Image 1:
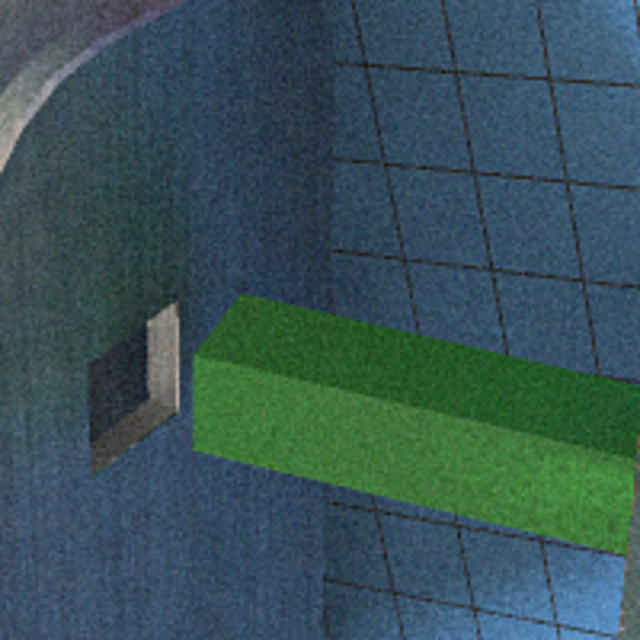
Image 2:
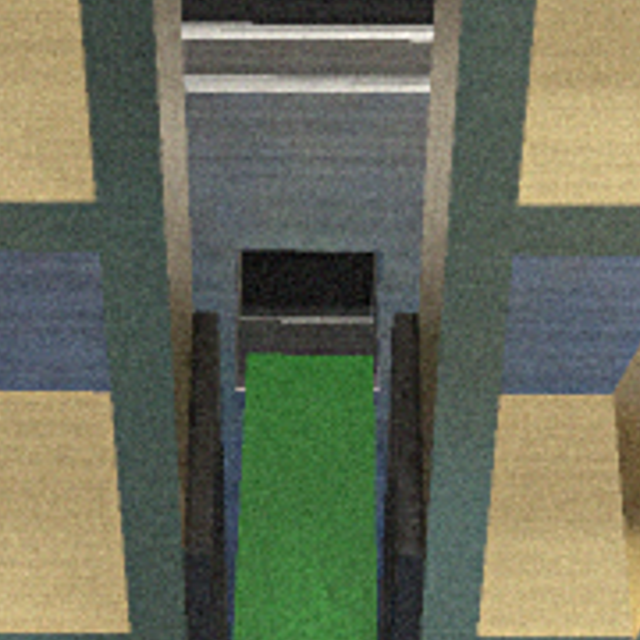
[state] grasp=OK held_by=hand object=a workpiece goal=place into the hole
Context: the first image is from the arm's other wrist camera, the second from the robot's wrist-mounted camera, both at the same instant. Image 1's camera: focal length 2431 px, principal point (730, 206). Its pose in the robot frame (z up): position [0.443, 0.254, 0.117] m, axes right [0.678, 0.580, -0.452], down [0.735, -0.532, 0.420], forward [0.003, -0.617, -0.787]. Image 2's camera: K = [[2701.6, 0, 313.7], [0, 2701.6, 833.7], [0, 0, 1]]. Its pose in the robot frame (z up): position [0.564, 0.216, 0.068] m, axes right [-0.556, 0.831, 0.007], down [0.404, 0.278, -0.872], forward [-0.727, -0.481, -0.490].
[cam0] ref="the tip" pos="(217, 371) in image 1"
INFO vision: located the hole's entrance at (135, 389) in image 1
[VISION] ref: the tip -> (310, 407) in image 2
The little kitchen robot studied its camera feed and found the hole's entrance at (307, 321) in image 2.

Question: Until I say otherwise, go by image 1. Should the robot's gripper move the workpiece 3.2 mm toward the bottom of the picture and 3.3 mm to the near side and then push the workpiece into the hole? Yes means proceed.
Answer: No. Swing the workpiece's back end 9° toward the bottom of the picture and 11° to the near side, pivoting on its tip. Then make that move, and slide it straight in.
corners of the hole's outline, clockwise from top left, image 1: (88, 365), (176, 303), (178, 410), (93, 476)
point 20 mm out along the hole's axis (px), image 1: (383, 494)
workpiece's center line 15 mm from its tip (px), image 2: (307, 550)
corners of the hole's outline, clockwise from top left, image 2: (236, 251), (379, 252), (376, 389), (237, 388)
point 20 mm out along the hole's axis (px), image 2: (307, 434)
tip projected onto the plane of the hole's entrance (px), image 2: (309, 389)
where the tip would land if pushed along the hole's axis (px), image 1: (178, 354)
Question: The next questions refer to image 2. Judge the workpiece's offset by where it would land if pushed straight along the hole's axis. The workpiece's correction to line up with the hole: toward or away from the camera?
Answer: Toward
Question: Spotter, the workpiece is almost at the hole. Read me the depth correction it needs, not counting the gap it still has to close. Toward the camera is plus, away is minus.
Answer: +4.6 mm
